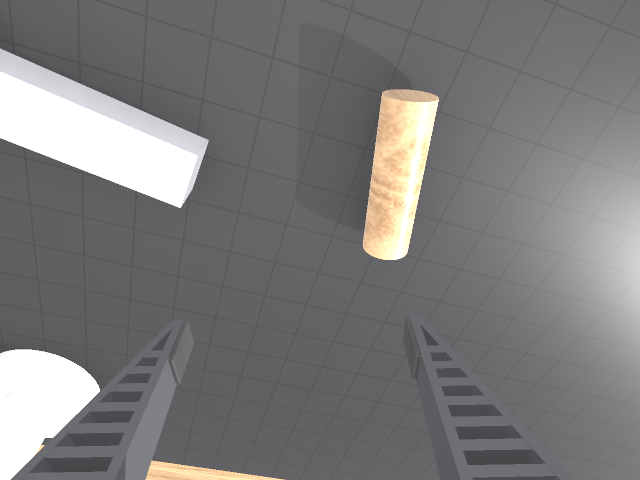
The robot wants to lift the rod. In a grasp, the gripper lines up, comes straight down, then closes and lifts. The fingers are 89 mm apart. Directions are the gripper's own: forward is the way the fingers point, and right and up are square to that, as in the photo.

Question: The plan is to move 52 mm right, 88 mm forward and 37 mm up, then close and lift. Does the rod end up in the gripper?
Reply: Yes

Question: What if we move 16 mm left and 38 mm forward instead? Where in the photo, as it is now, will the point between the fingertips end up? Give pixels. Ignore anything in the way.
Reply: (268, 274)

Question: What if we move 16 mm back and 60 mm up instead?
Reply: (286, 225)

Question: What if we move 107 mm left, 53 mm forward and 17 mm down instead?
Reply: (109, 284)

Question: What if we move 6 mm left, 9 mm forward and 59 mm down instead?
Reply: (292, 399)
